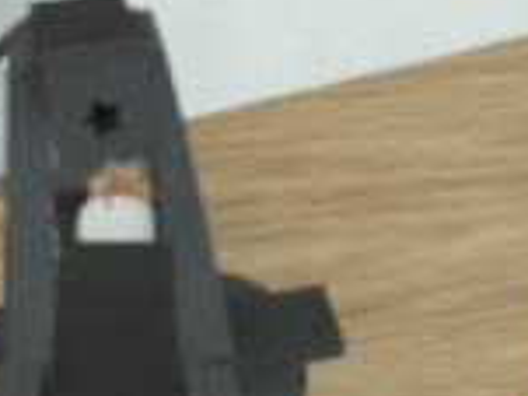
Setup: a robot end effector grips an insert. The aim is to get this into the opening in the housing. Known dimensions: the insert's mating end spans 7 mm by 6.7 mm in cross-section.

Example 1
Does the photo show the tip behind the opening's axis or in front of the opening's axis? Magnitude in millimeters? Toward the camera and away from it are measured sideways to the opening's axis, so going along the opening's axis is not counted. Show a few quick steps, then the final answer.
Tip at (116, 178), opening at (104, 119)
Gap along the axis ≈ 21.2 mm
Pushed straight in, it lands at (97, 110)
Its miss has a component of 10.8 px toward the viewer
Scale that way ≈ 5.4 px/mm
Offset = 10.8 / 5.4 = 2.0 mm
Final answer: in front, 2.0 mm
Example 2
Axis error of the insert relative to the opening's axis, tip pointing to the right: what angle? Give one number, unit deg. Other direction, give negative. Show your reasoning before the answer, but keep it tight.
Tip at (116, 178)
30 mm back along its center line: (115, 311)
If it were straight, that would be at (151, 309)
The difference has a component of 35.7 px to the left
At about 8.31 px/mm, that's 35.7 / 8.31 = 4.3 mm
Its rear end leans asin(4.3 / 30) = 8° that way, so its tip points to the right
Final answer: +8
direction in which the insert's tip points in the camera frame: [0.09, -0.52, 0.85]
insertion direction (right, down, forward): [-0.05, -0.51, 0.86]
